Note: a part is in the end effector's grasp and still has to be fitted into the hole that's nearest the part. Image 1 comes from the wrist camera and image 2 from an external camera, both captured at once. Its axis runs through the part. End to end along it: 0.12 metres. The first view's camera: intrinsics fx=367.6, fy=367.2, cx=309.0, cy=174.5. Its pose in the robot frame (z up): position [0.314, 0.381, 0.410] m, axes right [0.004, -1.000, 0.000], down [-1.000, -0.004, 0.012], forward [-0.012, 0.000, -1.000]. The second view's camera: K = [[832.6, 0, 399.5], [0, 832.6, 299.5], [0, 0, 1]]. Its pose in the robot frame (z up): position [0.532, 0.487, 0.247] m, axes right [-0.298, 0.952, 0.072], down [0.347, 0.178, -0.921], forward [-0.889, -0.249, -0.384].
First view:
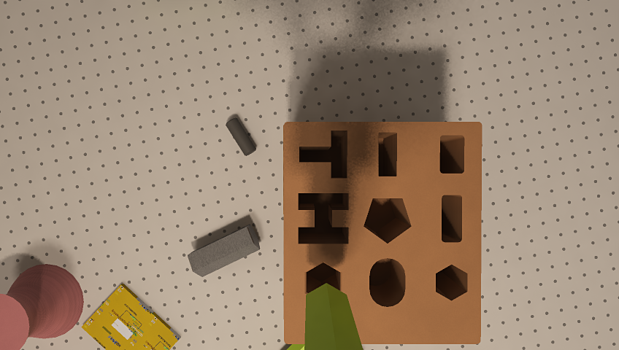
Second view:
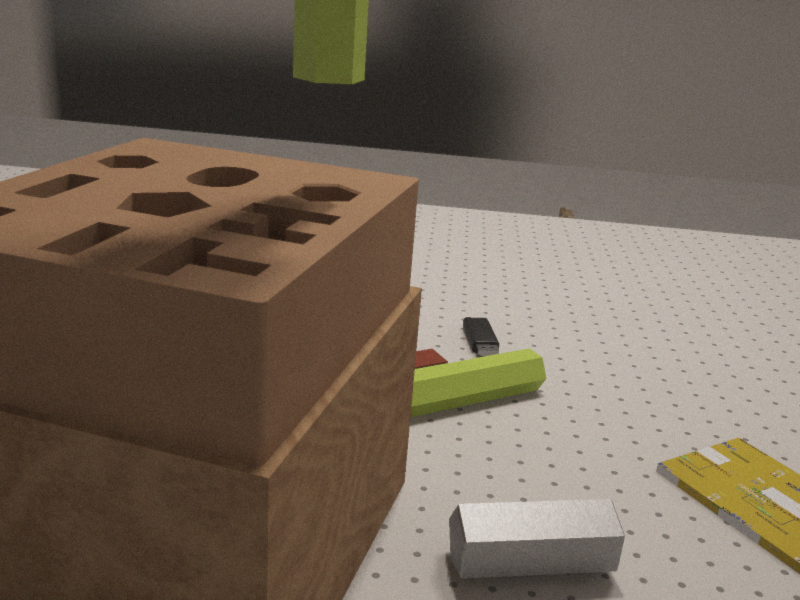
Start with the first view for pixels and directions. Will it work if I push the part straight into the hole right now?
Yes. It's lined up and straight, so slide it straight in.
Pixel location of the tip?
[326, 306]
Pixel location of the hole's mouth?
[323, 282]
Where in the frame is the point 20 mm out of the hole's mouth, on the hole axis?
[324, 292]
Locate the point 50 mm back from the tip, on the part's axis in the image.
[331, 349]
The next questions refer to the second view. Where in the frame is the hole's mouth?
[324, 192]
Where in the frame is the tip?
[328, 78]
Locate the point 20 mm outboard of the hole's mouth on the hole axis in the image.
[326, 141]
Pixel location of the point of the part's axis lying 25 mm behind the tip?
[331, 7]
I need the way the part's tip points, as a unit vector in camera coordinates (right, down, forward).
[-0.07, 0.92, 0.38]
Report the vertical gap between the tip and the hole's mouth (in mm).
43.3 mm
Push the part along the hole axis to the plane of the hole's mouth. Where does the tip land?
[324, 192]
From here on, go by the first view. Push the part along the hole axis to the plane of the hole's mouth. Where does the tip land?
[323, 282]
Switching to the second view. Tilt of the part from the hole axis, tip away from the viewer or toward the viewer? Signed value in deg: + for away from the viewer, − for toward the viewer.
0.0
